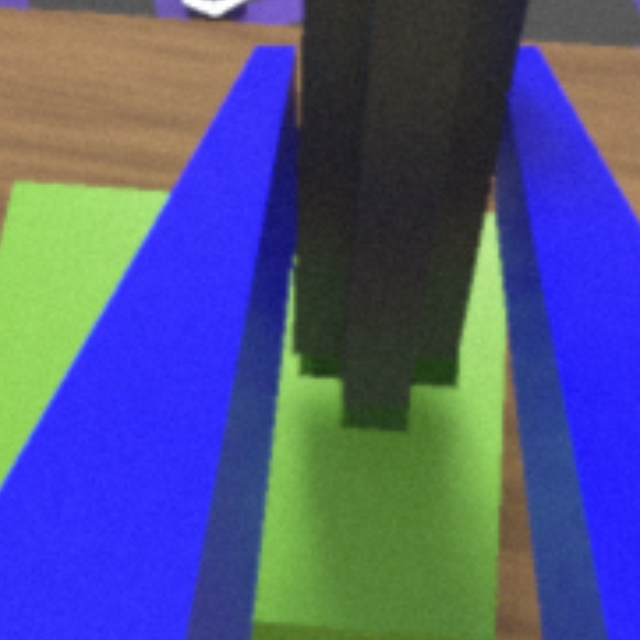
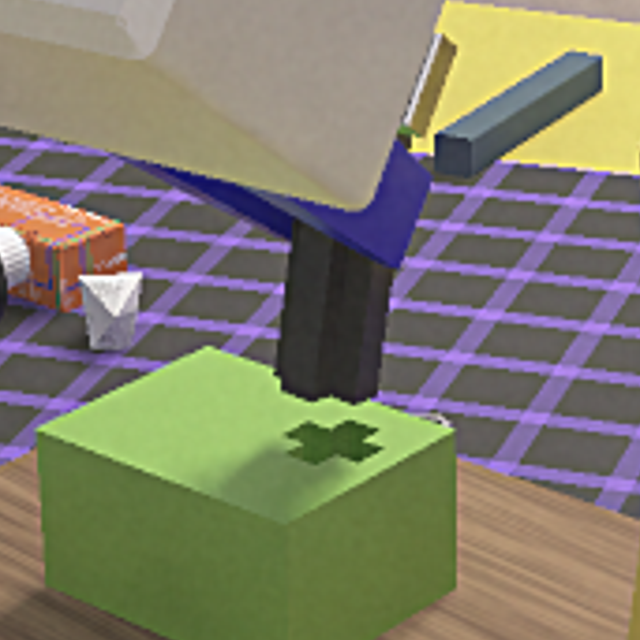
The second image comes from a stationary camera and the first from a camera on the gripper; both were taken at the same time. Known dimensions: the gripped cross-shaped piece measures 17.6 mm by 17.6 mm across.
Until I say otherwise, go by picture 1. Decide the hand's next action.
Swing the gripped cross-shaped piece's upper end 4° left and 9° to the near side, pivoting on its leading end. Twist it 4° clockwise, as seen from its upper end. Move the gripped cross-shaped piece 0.13 cm to the far side. Then slide it straight in.

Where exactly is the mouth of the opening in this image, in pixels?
(380, 349)

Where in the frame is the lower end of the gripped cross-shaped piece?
(375, 327)

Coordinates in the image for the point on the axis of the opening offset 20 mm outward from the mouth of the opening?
(378, 285)

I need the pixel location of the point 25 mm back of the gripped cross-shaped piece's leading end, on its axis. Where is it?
(389, 198)

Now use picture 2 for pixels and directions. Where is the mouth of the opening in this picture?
(332, 441)

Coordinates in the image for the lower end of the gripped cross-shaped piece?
(324, 386)

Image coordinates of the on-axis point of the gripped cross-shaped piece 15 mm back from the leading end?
(335, 307)

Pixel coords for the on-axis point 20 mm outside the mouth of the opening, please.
(330, 340)

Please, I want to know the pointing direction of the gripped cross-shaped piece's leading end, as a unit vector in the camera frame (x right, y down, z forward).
[-0.11, 0.96, 0.27]

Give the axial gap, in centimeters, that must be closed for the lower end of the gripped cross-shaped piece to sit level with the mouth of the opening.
1.13 cm

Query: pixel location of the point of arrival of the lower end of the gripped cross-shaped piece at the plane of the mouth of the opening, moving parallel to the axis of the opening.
(326, 443)

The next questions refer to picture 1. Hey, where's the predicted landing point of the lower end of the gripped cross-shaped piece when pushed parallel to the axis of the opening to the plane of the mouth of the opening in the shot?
(376, 360)

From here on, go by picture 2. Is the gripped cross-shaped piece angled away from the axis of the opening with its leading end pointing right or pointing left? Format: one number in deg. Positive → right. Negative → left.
-8

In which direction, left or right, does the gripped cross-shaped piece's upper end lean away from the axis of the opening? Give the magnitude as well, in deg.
right, 8°
